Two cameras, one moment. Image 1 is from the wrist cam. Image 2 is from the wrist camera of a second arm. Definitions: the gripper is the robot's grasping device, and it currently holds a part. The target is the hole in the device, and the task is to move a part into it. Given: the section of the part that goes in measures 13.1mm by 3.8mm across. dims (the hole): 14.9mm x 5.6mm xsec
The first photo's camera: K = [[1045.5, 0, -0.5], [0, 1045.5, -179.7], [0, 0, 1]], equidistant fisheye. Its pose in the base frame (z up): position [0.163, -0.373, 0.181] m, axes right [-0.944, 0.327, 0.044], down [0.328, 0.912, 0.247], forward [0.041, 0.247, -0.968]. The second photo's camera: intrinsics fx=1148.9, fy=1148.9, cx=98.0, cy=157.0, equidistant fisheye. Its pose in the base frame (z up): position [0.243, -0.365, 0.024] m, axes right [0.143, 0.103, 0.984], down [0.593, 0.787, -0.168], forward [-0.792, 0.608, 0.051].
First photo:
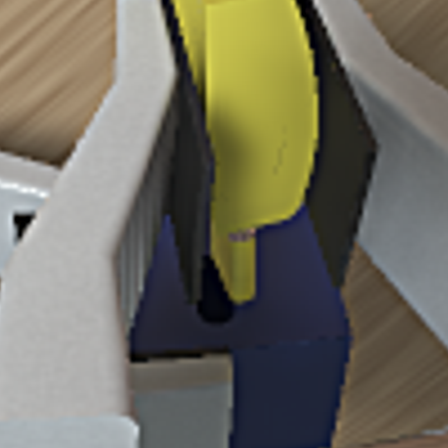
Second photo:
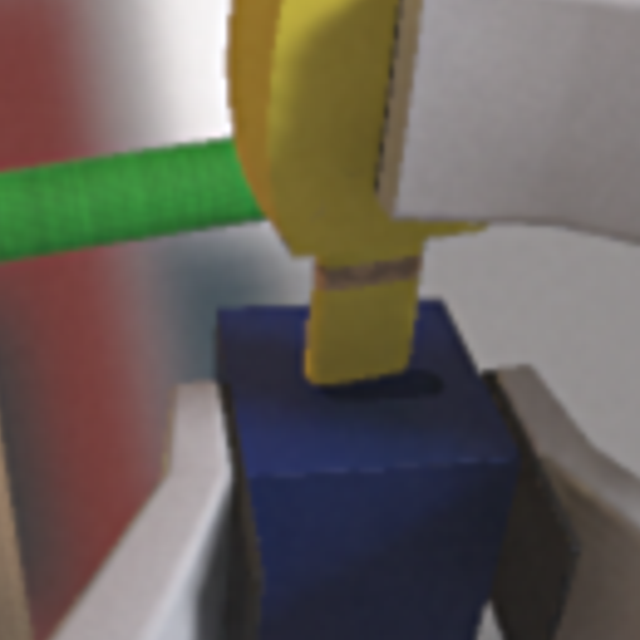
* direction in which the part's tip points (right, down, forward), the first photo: [0.15, 0.93, 0.35]

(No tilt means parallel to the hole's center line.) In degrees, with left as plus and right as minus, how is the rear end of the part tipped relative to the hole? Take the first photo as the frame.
+3°
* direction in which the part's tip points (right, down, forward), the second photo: [0.03, 0.89, 0.45]

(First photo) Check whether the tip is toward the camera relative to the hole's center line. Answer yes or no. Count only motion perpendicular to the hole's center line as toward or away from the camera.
no

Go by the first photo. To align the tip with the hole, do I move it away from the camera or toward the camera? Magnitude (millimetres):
toward, 3.0 mm
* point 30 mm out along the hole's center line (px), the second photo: (408, 150)
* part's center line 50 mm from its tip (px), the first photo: (221, 2)
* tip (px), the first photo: (232, 273)
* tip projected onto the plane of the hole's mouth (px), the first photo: (232, 275)

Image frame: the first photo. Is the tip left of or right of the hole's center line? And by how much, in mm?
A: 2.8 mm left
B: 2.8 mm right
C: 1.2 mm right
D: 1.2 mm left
B

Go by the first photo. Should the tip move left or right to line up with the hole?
left
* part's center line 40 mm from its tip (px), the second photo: (388, 54)

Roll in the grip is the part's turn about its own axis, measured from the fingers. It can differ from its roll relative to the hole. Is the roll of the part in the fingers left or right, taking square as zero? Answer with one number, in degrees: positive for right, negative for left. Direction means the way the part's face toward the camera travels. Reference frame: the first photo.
7
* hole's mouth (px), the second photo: (383, 385)
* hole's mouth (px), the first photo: (213, 288)
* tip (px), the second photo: (356, 369)

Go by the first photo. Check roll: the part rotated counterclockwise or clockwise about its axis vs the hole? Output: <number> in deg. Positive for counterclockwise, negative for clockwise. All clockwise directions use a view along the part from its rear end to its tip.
11

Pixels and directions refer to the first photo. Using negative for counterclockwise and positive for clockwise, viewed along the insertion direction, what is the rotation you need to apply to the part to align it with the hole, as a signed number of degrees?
+11°
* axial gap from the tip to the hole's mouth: 0.3 mm
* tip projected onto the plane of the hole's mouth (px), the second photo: (356, 371)
